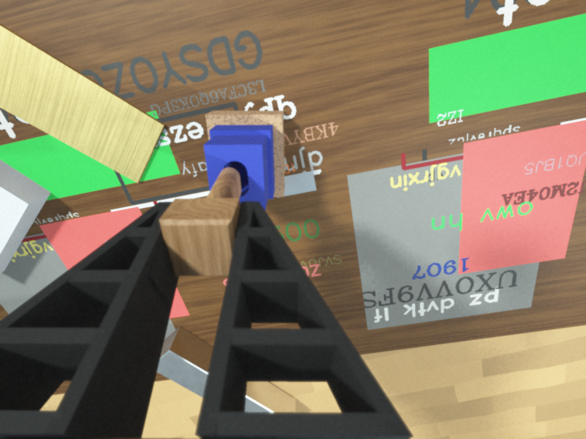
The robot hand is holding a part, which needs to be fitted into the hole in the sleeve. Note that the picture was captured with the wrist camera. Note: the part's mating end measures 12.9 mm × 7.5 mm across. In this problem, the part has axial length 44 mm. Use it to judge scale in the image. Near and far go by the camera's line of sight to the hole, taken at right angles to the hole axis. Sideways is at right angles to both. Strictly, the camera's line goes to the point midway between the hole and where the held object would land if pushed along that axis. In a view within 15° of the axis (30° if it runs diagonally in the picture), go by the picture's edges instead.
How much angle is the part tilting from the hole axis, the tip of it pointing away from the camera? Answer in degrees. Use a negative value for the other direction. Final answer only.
-3

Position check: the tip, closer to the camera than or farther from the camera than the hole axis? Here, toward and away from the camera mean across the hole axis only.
Farther

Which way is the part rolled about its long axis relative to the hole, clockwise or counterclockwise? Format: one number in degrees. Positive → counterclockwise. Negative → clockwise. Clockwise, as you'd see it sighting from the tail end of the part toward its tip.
0

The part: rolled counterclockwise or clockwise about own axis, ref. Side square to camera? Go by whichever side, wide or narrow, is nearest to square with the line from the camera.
Counterclockwise

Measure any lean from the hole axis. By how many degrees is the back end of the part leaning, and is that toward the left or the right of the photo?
2°, toward the right.

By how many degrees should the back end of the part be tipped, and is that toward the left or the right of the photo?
2°, toward the left.
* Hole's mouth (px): (235, 179)
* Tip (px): (230, 183)
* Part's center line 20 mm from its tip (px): (219, 208)
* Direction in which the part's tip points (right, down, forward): [0.01, -0.50, 0.86]
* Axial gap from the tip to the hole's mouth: 4.2 mm
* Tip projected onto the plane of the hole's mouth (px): (232, 179)
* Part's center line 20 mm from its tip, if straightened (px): (219, 205)
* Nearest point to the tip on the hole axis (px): (234, 183)
